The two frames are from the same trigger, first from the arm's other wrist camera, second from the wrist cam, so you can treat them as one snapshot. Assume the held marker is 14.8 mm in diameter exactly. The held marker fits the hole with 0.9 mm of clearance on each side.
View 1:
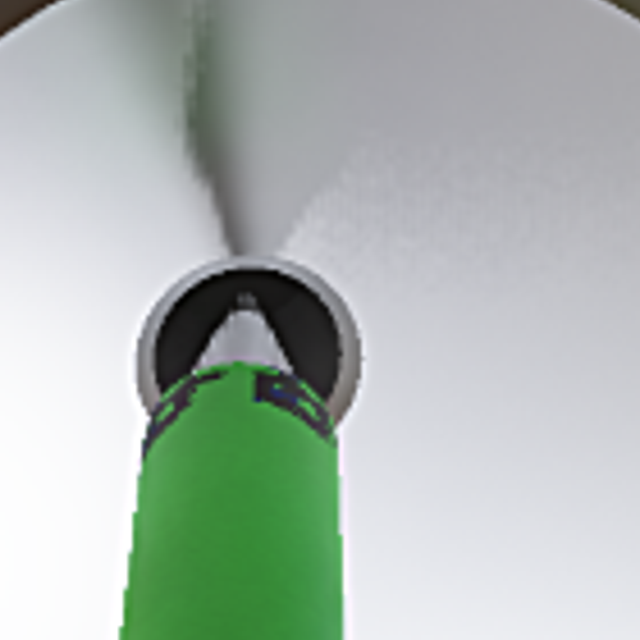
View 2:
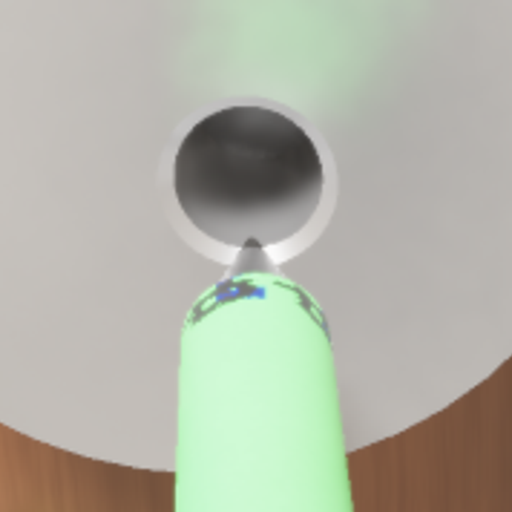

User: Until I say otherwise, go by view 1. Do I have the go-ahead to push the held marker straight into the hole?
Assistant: No. Swing the held marker's back end 3 degrees right, pivoting on its leading end. Shift the held marker 0.006 m away from the camera. Then guide it straight in.
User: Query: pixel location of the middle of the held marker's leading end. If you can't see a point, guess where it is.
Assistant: (245, 302)
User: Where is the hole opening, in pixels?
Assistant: (247, 365)
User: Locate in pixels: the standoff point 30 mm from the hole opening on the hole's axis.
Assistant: (264, 509)
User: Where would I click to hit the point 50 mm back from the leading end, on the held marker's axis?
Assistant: (234, 579)
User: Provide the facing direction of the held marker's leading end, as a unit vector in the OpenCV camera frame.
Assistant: [0.09, -0.57, 0.81]
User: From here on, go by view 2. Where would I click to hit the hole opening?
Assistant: (247, 183)
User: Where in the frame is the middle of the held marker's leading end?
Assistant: (251, 243)
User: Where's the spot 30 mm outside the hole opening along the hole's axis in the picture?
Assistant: (235, 286)
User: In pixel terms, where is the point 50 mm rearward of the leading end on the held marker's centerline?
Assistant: (260, 425)
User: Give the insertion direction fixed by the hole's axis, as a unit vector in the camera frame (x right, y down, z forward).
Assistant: [-0.04, -0.48, 0.88]
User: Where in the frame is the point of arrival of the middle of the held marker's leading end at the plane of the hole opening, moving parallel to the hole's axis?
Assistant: (252, 237)
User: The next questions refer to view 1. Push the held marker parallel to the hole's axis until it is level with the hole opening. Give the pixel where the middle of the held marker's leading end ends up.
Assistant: (244, 295)
